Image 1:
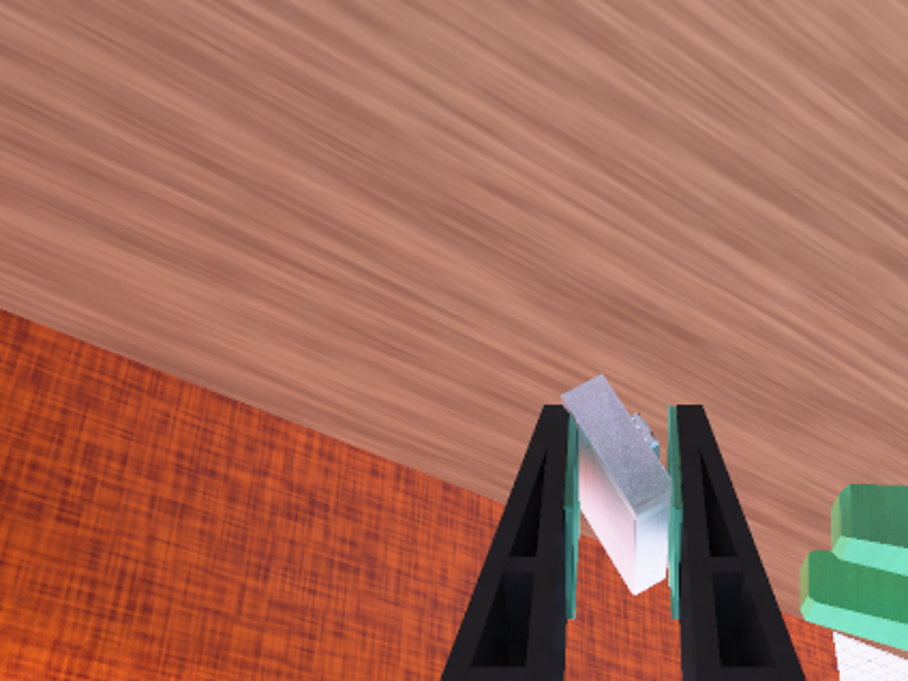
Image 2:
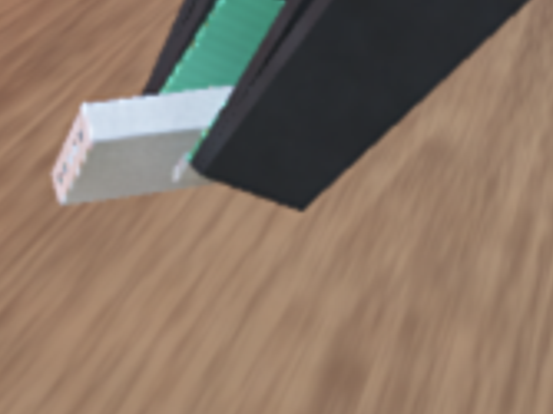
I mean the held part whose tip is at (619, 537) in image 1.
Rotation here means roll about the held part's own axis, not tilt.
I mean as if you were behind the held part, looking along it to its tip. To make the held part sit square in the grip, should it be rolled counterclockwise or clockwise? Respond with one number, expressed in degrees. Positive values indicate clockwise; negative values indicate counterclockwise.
30.6

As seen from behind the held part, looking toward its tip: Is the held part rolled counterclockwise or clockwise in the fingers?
Counterclockwise

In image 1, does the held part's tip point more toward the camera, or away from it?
Away

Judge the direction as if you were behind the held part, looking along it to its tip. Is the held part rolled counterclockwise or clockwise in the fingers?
Counterclockwise
